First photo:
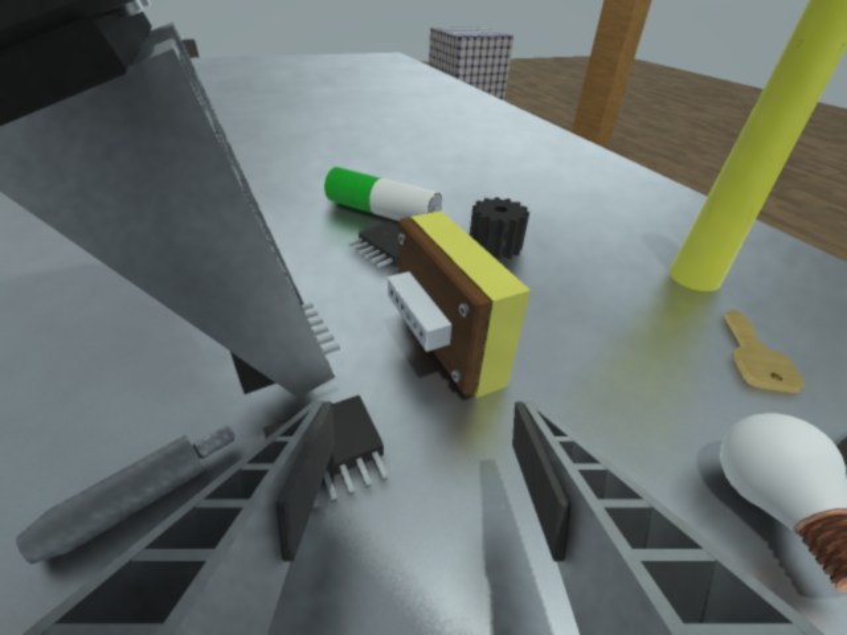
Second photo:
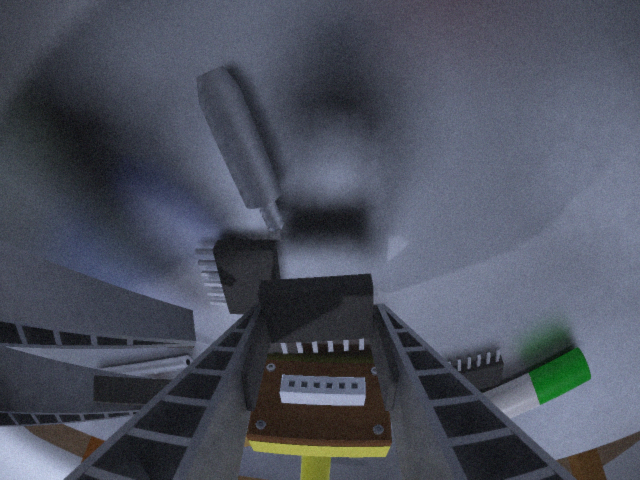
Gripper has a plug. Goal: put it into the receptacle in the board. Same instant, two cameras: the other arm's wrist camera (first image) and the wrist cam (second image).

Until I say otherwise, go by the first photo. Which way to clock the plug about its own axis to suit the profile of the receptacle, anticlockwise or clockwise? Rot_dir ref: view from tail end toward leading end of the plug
clockwise
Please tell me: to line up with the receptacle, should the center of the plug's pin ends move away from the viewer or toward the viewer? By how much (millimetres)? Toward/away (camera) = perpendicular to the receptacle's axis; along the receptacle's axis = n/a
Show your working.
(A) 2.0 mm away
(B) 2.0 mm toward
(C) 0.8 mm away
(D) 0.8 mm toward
The first photo: leading end at (325, 324), receptacle at (405, 312)
The second photo: leading end at (323, 350), receptacle at (322, 385)
Let g be the gap along the axis, d the offset away from the first photo's camera, and s the offset downward in the first photo
s ≈ -3.1 mm
In the first photo it looks 26.6 mm out along the axis: 0.95 g + 0.32 d = 26.6
In the second photo it looks 0.3 mm across the axis (right is positive): 0.8 d - 0.61 s = 0.3
Solving: g = 28.7 mm, d = -2.0 mm
So: A
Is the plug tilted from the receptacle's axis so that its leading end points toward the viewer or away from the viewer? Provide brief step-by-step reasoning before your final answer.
If it were straight, the plug would be seen about 82° from end-on
It's seen about 79° from end-on
Its tail end leans 82 - 79 = 3° toward the viewer, so its leading end points away from the viewer
So: away
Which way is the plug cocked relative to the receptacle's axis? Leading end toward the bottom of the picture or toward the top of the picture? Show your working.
Leading end at (325, 324)
20 mm back along its center line: (263, 343)
If it were straight, that would be at (262, 340)
The difference has a component of 3.4 px toward the bottom of the picture
At about 3.19 px/mm, that's 3.4 / 3.19 = 1.1 mm
Its tail end leans asin(1.1 / 20) = 3° that way, so its leading end points toward the top of the picture
So: up
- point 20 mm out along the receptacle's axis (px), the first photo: (351, 326)
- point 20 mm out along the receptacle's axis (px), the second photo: (322, 356)
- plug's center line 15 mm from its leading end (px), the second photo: (319, 320)
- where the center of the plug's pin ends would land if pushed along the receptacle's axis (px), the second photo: (323, 392)
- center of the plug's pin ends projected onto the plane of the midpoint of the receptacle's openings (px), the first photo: (404, 303)
